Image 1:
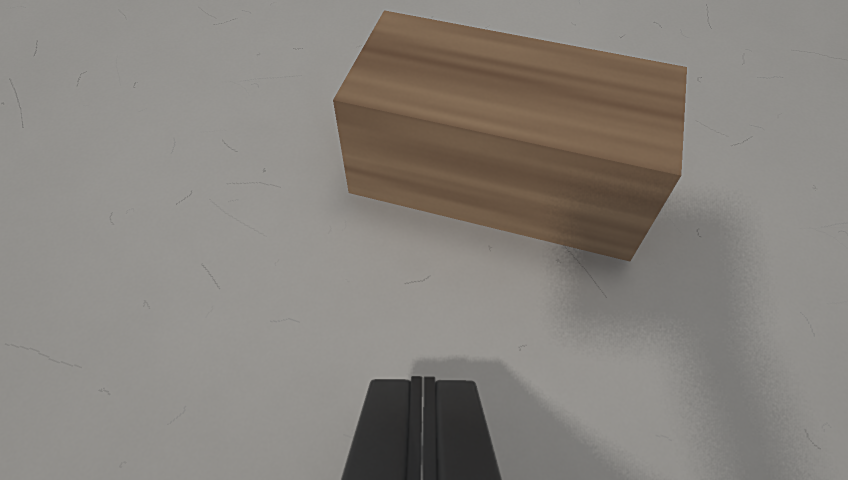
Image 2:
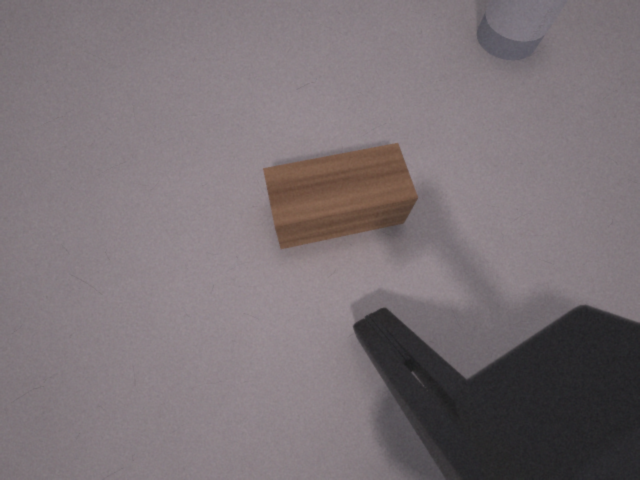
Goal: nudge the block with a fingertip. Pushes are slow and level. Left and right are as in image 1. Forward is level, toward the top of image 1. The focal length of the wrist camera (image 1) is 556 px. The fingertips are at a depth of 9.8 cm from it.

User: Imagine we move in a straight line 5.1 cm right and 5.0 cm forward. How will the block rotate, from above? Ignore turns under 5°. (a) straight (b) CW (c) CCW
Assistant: c

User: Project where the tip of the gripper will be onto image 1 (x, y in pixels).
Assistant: (646, 180)

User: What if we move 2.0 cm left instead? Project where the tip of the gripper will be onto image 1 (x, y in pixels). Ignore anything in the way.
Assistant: (309, 397)
